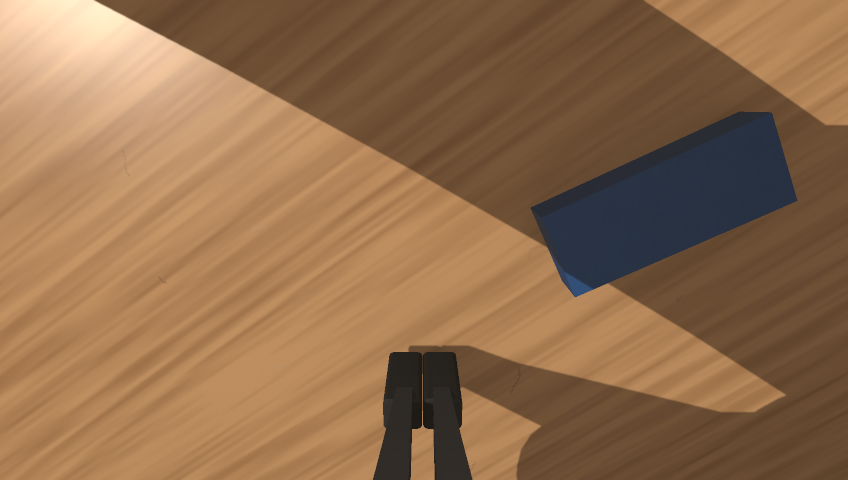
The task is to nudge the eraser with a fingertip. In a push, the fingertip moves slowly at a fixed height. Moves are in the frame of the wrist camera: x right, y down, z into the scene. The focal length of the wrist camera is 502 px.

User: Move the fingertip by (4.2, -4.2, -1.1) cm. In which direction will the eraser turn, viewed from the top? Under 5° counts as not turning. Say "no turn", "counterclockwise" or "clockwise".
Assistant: clockwise
